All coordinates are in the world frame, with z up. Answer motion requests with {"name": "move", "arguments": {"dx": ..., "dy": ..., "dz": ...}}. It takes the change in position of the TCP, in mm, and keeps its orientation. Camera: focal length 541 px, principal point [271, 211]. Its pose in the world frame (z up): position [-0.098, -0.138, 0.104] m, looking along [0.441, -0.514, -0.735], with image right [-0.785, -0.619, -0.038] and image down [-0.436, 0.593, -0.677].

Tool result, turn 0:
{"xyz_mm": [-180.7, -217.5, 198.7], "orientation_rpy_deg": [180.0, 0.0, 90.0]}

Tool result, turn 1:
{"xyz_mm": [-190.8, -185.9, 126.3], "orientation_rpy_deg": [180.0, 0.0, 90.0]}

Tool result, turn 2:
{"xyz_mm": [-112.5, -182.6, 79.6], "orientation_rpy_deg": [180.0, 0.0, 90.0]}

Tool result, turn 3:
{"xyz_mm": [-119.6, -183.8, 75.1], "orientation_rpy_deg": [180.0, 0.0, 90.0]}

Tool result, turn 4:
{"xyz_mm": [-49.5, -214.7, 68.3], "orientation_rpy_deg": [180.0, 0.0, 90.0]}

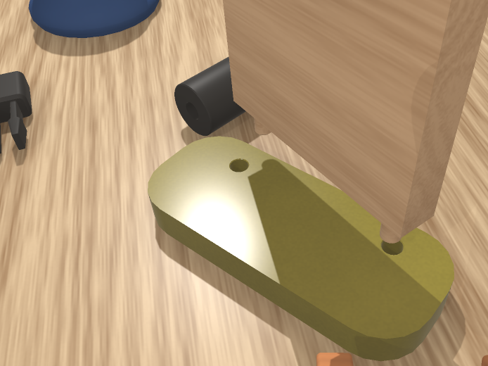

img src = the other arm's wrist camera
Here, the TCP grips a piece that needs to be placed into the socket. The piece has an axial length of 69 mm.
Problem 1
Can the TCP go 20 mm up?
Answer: {"name": "move", "arguments": {"dx": 0.0, "dy": 0.0, "dz": 20.0}}
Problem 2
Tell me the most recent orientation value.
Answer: [180.0, 0.0, 90.0]
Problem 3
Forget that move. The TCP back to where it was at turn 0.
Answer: {"name": "move", "arguments": {"dx": -131.2, "dy": -2.8, "dz": 130.4}}
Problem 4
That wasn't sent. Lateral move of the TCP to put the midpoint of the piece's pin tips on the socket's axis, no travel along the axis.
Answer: {"name": "move", "arguments": {"dx": 1.2, "dy": 2.5, "dz": 0.0}}
